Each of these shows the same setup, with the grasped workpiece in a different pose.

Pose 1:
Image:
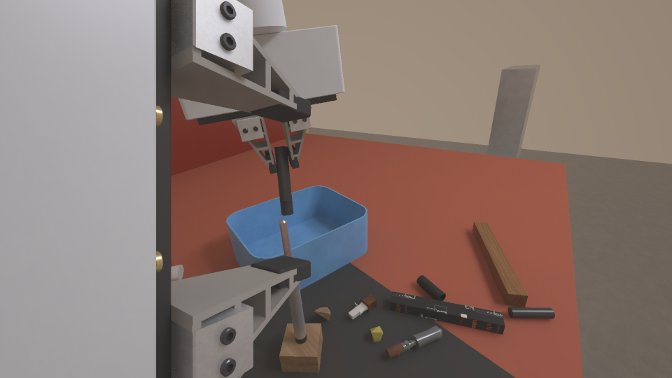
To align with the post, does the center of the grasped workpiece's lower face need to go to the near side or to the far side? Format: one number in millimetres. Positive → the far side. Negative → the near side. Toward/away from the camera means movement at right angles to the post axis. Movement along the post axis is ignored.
-1
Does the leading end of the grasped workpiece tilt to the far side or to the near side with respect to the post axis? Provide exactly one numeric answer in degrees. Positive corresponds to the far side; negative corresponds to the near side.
-18

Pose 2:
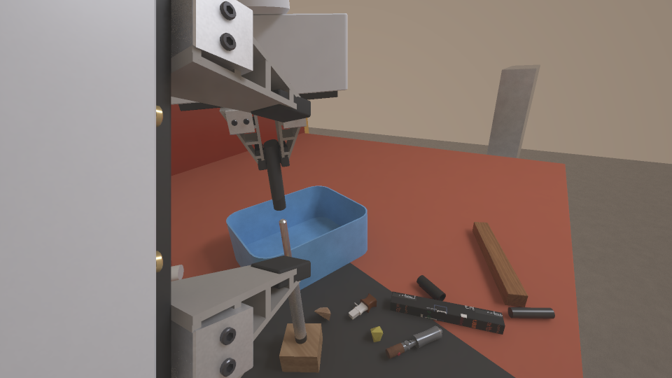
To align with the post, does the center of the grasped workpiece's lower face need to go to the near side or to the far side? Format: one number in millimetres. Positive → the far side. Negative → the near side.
-2
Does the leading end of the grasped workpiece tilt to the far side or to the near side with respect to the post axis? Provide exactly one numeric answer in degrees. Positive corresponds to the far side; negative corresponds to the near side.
5

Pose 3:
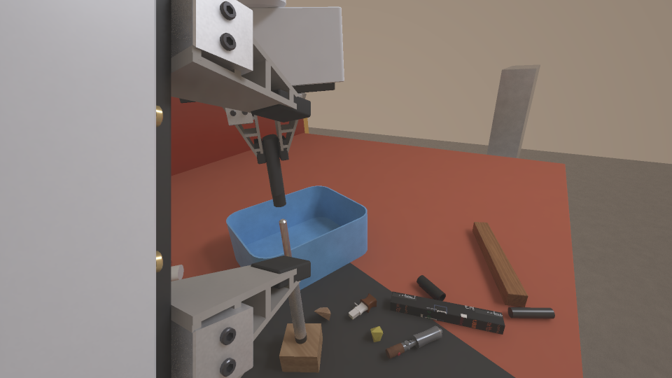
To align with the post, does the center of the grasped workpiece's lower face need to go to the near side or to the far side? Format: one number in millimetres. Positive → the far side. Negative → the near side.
0
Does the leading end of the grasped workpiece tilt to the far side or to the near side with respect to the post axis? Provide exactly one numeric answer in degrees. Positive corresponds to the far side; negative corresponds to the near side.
0

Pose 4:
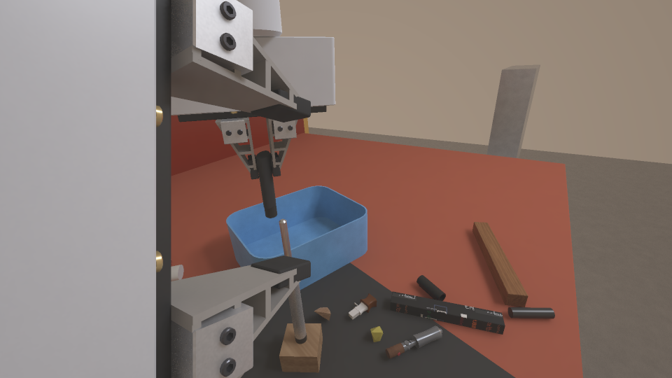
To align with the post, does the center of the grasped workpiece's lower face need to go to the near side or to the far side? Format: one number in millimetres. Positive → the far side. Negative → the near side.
-12
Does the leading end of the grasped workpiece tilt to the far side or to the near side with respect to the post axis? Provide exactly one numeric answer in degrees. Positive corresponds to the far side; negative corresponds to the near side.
5

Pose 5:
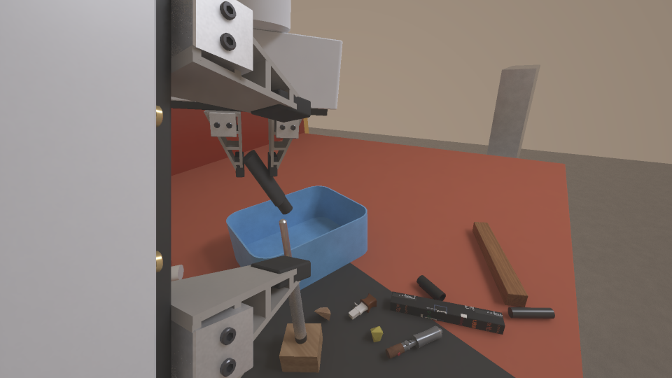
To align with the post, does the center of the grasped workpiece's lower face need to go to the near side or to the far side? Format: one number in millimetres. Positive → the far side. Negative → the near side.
-1
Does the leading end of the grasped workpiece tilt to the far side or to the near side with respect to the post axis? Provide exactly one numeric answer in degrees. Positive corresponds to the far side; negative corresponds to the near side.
2

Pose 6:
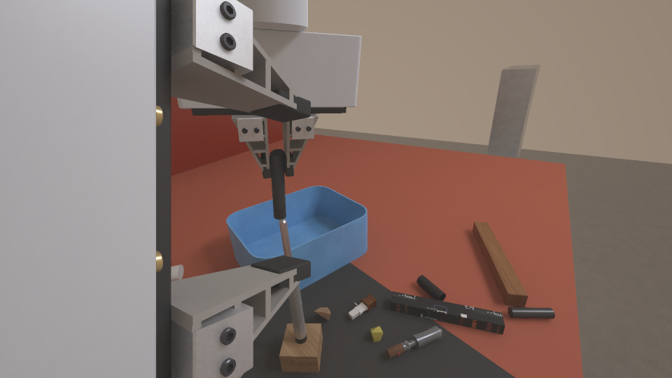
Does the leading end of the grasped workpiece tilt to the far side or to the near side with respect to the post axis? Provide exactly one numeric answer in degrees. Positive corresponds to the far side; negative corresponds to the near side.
4
